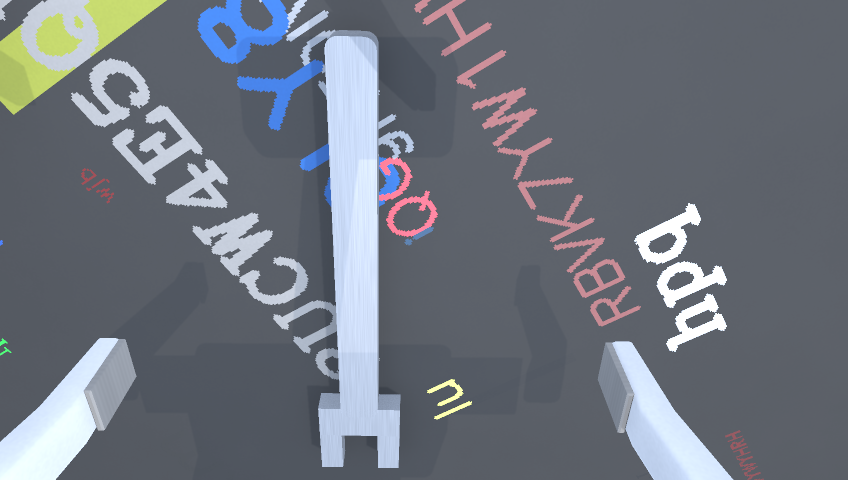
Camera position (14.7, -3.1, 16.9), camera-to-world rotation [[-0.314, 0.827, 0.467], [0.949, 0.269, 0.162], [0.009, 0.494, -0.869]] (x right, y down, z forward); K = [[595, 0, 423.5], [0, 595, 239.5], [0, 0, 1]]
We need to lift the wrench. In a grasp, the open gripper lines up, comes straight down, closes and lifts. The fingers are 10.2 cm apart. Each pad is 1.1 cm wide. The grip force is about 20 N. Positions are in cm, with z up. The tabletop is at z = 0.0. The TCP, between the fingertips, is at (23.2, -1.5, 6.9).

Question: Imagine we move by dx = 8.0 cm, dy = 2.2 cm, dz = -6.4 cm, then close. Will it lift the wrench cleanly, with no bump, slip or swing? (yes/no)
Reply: yes

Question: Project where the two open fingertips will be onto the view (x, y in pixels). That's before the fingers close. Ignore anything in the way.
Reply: (243, 414) and (512, 415)

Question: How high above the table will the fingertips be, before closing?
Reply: 0.5 cm
